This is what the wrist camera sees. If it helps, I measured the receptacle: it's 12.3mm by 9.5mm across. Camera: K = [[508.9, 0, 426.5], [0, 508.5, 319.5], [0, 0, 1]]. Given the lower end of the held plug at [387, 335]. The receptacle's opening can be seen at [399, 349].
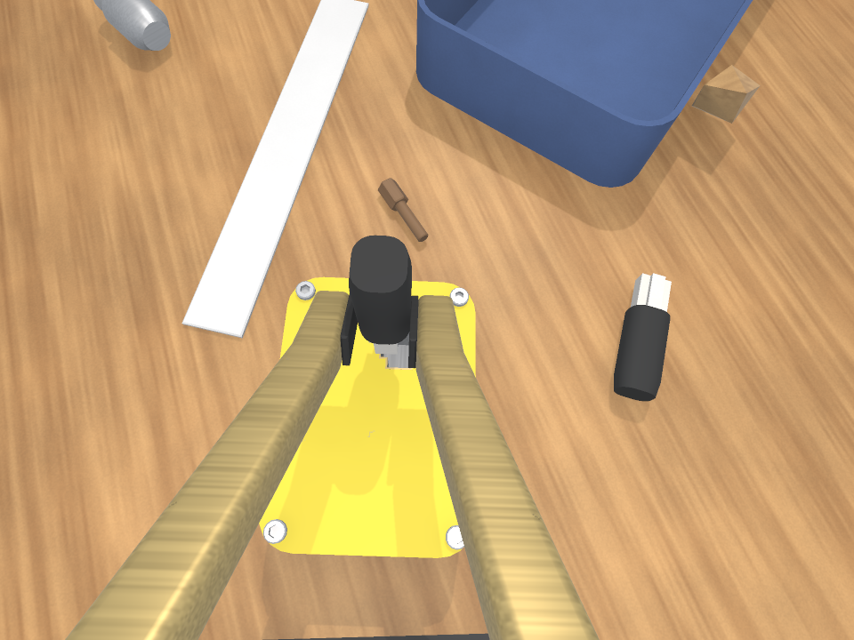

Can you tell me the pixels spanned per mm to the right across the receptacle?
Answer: 3.2

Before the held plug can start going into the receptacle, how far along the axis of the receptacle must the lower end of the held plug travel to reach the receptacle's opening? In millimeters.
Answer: 8.6 mm

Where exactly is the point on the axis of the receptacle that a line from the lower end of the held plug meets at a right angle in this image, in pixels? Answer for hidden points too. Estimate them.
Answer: [399, 340]

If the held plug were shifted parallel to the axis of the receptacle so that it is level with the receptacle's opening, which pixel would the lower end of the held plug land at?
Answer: [388, 344]

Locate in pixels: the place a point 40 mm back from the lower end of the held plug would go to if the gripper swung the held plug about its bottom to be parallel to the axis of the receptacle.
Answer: [380, 279]

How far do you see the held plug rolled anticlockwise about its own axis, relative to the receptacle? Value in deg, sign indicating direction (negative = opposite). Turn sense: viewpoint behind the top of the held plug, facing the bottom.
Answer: 0

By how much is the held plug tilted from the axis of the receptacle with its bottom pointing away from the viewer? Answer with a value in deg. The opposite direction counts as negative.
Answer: 0
